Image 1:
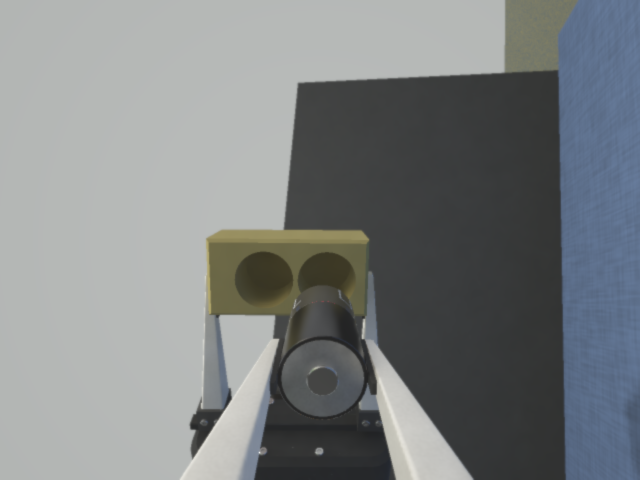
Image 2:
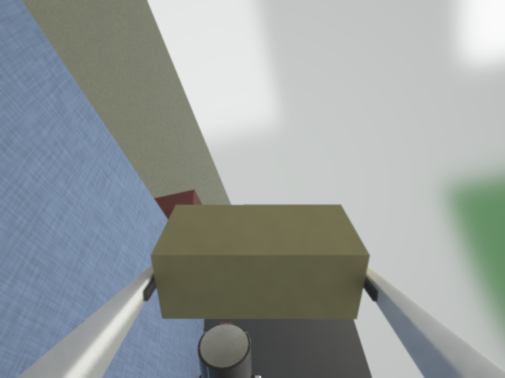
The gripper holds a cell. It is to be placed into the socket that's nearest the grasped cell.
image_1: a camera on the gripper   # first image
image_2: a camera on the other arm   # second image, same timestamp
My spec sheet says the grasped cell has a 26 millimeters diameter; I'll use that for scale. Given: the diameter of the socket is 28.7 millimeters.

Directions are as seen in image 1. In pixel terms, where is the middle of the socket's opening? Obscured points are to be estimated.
(326, 280)
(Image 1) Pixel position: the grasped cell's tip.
(322, 315)
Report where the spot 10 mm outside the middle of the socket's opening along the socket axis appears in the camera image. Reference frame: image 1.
(327, 286)
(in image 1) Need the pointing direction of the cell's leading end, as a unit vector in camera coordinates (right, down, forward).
[0.01, -0.16, 0.99]
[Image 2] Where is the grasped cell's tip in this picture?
(224, 344)
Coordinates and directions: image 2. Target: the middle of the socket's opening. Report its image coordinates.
(217, 288)
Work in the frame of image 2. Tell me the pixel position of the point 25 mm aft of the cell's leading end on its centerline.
(226, 376)
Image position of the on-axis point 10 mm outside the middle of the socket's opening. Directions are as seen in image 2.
(218, 304)
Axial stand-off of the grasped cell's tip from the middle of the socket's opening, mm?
29.6 mm
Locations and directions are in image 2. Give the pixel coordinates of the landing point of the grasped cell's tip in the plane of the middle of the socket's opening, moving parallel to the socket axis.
(221, 299)
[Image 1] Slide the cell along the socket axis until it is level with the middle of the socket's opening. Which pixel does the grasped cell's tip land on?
(321, 293)
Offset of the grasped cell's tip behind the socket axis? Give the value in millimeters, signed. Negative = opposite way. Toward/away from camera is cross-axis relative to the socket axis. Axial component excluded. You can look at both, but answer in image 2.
-6.8
